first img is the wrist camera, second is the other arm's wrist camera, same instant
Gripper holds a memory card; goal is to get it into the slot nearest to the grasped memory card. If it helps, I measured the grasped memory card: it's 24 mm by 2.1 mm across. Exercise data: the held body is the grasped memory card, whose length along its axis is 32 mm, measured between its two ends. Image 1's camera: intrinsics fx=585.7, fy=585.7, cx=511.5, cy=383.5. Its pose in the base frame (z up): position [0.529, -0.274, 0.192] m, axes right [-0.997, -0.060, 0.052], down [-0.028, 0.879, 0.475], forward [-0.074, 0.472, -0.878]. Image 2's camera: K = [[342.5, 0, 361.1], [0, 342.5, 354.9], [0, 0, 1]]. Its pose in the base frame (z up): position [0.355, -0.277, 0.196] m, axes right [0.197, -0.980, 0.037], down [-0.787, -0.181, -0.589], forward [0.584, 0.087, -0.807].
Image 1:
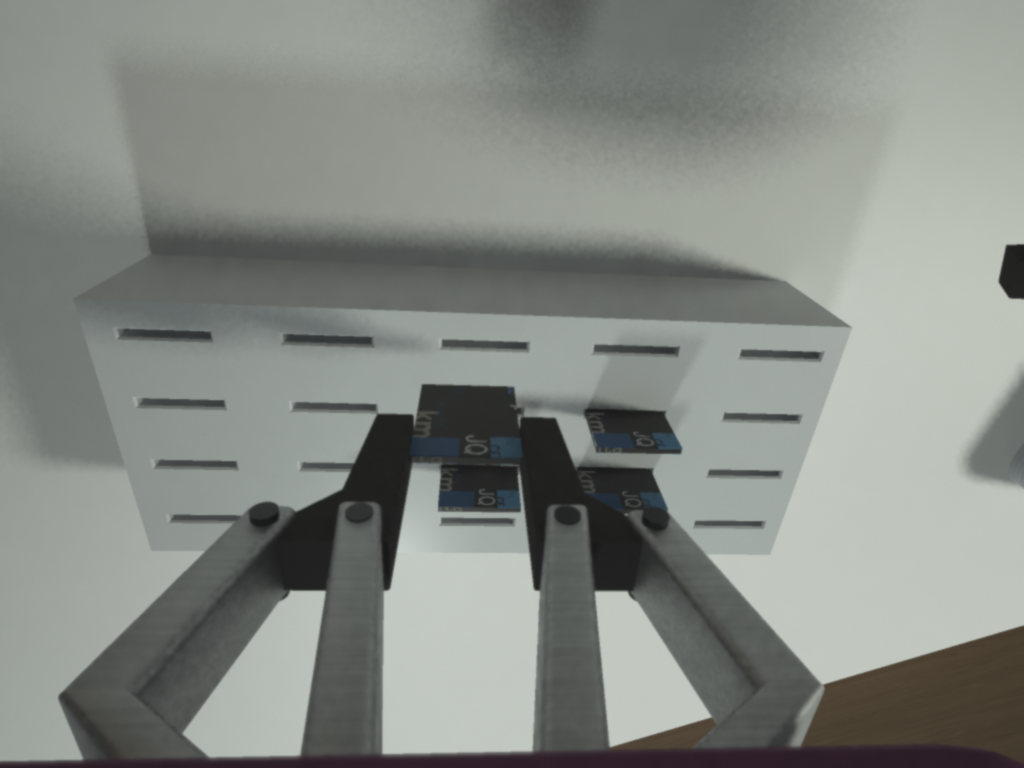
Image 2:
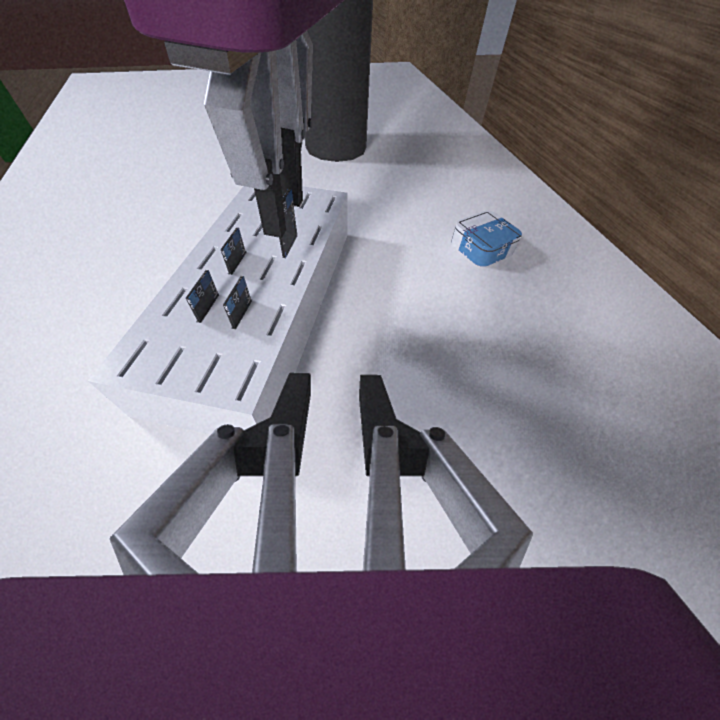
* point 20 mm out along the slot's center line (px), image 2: (295, 247)
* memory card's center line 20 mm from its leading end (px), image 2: (286, 218)
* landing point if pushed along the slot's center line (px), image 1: (469, 360)
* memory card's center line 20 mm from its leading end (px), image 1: (467, 430)
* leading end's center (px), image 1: (468, 388)
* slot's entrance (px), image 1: (484, 345)
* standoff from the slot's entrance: 16.6 mm
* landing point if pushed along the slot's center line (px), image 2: (293, 267)
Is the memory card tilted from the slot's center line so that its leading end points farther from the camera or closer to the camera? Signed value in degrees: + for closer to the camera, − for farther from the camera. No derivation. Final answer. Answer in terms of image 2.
0
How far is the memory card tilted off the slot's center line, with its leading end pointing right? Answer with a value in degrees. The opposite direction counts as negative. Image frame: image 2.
0
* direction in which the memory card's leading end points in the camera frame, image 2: [-0.04, 0.59, 0.81]
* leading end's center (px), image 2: (290, 246)
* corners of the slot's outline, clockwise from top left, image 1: (441, 340), (527, 342), (526, 350), (441, 347)
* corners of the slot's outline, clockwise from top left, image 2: (302, 260), (305, 261), (294, 284), (291, 284)
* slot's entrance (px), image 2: (298, 272)
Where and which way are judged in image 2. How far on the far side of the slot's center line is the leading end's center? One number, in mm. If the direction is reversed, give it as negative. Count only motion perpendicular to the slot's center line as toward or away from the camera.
5.8
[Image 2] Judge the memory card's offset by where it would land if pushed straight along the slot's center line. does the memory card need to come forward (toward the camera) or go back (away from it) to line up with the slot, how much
forward, 5.8 mm
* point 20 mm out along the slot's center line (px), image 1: (485, 378)
